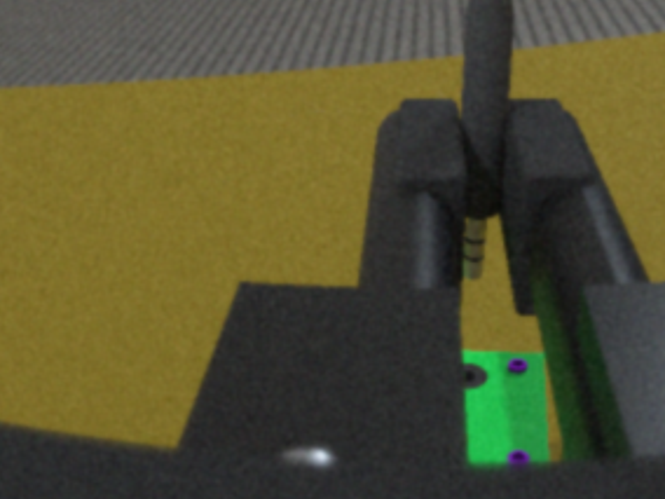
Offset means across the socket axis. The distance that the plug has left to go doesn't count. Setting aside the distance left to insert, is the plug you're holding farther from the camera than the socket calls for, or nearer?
Nearer
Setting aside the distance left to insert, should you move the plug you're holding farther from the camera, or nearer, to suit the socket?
Farther
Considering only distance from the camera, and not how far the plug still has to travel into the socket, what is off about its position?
It is too close to the camera
